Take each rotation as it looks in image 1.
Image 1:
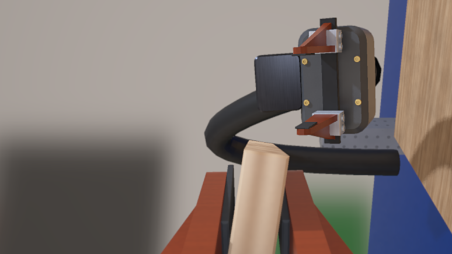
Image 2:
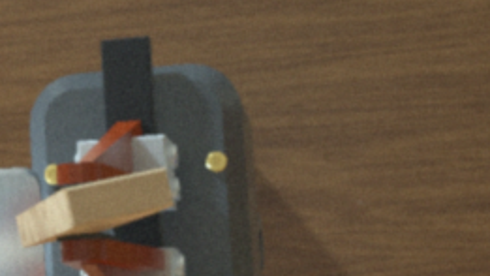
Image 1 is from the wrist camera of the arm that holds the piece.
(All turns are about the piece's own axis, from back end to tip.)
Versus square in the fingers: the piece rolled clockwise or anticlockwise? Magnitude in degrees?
clockwise, 10°
